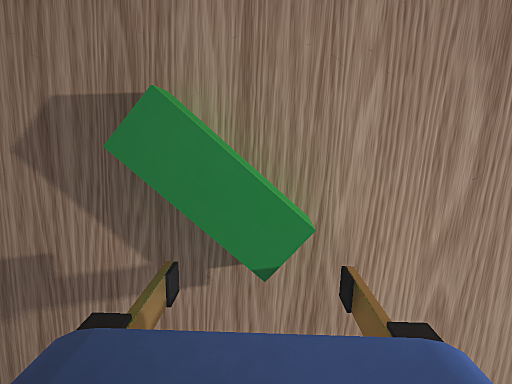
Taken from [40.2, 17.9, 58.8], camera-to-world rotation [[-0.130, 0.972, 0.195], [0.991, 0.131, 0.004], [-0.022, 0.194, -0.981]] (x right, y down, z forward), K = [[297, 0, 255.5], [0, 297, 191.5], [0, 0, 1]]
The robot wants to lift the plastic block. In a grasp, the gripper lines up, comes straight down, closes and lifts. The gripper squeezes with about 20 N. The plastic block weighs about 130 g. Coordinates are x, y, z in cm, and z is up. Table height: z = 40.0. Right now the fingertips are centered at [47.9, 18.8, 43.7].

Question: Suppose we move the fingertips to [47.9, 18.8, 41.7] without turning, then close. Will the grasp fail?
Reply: Yes.

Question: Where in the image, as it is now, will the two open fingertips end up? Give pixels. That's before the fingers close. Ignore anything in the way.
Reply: [189, 260] and [332, 264]

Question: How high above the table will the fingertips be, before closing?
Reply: 1.7 cm

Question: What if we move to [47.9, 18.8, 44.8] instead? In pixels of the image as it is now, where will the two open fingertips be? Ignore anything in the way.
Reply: [173, 286] and [345, 291]

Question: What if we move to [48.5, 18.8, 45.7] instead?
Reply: [167, 306] and [347, 311]

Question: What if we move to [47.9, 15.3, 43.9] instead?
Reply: [114, 269] and [276, 273]

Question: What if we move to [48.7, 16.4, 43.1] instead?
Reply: [141, 278] and [293, 282]

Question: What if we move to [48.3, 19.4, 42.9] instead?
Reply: [193, 276] and [346, 280]
